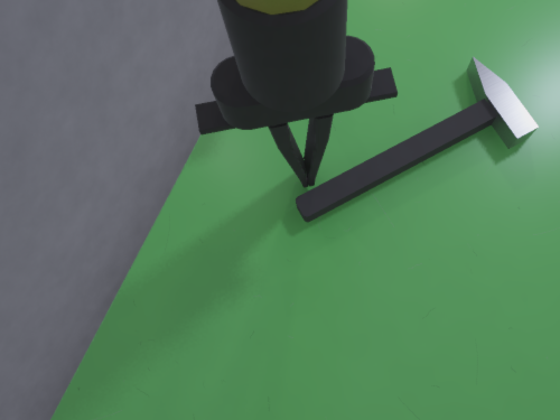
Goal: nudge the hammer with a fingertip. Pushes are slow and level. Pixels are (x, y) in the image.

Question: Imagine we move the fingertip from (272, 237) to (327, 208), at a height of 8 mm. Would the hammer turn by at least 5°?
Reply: No.
